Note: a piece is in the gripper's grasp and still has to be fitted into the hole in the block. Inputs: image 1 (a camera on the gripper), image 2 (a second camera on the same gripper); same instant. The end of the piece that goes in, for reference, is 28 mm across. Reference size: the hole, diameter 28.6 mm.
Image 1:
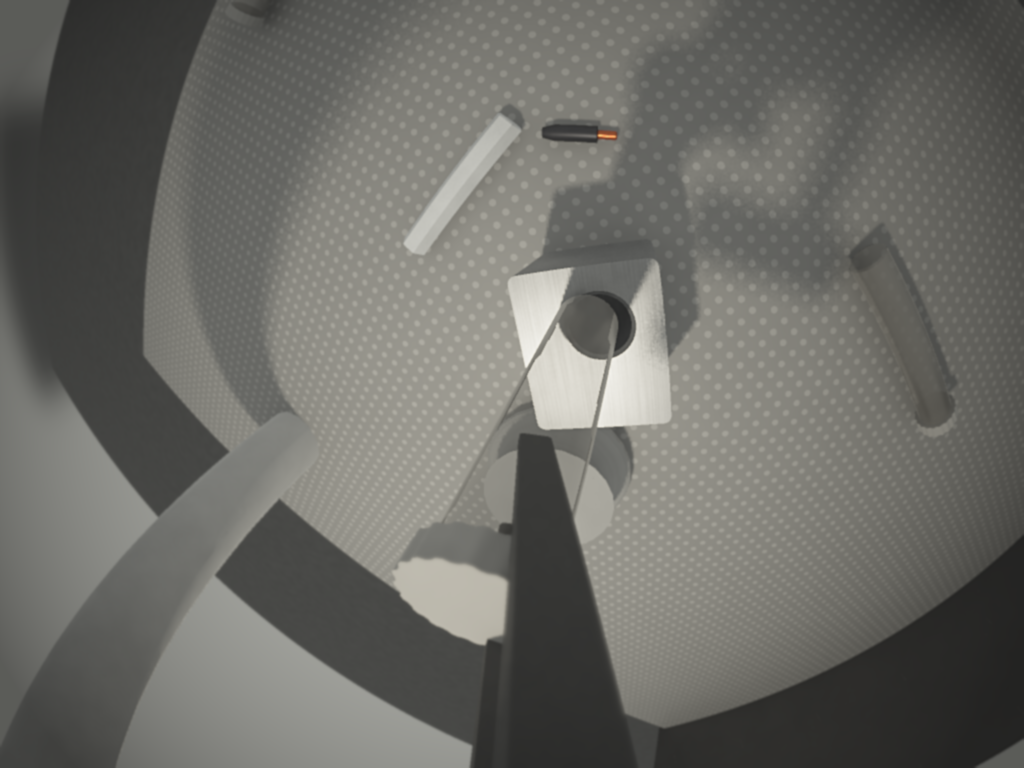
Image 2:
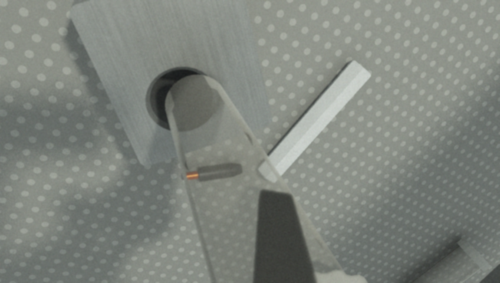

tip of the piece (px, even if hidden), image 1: (586, 323)
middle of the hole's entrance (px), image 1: (600, 326)
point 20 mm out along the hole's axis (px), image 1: (595, 341)
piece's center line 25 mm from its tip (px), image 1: (577, 348)
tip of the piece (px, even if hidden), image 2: (196, 103)
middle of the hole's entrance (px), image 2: (182, 100)
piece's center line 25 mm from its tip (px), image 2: (206, 125)
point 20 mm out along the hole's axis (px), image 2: (188, 121)
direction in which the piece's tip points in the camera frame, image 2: [-0.27, -0.43, 0.86]
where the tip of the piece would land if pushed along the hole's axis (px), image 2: (195, 101)
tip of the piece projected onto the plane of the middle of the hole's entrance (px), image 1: (587, 322)
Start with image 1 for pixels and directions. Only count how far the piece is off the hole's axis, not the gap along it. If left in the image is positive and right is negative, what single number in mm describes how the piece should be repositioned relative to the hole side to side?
-6.0 mm
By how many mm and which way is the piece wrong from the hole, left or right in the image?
6.0 mm left
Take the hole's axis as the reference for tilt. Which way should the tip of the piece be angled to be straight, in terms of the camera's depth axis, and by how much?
Away from the camera, 6°
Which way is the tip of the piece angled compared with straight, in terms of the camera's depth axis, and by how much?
Toward the camera, 6°
